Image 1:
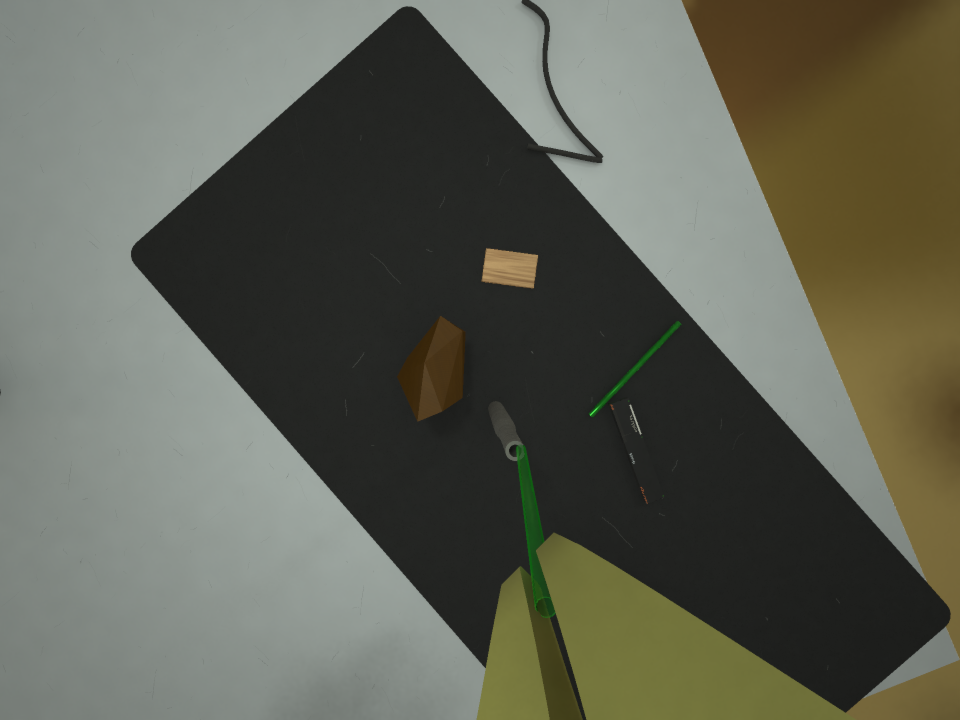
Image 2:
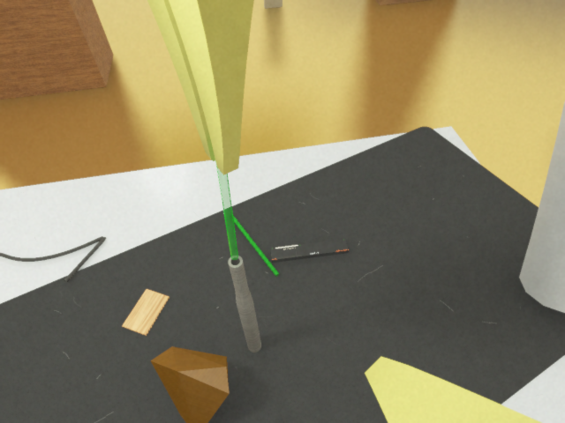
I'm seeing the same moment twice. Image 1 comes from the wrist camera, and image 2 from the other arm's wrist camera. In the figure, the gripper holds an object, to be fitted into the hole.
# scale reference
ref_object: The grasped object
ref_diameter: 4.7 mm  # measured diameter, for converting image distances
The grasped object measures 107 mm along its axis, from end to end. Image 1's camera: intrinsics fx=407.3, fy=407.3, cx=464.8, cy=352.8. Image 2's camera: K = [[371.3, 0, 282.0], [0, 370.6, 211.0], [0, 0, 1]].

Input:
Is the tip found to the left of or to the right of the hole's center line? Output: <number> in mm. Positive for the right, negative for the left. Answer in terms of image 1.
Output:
2.5
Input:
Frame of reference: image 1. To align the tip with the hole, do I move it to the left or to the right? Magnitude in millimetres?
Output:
2.5 mm left
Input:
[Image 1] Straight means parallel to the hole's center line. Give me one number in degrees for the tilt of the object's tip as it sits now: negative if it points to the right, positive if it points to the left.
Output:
-4°
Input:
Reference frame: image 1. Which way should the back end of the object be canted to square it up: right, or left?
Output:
It should be canted right.
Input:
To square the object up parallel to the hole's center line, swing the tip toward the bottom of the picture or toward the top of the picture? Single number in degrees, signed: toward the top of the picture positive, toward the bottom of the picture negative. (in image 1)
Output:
-5
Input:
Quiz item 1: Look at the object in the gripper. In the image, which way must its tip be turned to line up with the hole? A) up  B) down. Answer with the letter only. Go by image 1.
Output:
B
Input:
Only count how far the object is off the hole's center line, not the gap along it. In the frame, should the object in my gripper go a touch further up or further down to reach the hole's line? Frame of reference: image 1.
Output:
down
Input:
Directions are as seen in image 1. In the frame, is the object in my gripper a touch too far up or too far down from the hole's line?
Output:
up
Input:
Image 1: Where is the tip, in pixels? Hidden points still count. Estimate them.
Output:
(520, 449)
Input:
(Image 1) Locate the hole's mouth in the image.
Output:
(515, 450)
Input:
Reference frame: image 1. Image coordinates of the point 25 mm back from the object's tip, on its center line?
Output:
(523, 468)
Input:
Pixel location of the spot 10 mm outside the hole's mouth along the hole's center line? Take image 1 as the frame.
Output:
(517, 456)
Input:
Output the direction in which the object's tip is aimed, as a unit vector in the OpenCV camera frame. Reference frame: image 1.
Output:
[0.09, -0.08, 0.99]
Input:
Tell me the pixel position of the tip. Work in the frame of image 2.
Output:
(234, 256)
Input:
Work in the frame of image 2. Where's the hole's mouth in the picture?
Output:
(235, 261)
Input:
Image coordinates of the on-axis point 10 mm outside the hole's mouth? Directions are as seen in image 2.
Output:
(233, 252)
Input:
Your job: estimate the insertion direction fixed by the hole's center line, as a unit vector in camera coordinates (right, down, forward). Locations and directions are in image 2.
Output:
[0.03, 0.64, 0.77]
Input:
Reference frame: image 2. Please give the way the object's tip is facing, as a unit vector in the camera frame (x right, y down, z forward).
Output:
[-0.04, 0.57, 0.82]
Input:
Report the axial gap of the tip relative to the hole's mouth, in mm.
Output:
1.3
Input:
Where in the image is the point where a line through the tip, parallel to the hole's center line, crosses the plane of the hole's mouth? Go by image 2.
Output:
(234, 258)
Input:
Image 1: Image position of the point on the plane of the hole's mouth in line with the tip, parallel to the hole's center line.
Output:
(520, 448)
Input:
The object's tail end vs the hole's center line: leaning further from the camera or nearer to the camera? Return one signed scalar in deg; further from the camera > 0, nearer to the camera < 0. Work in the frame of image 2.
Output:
-6
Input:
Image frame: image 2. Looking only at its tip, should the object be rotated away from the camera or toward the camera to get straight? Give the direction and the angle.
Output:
Toward the camera, 6°
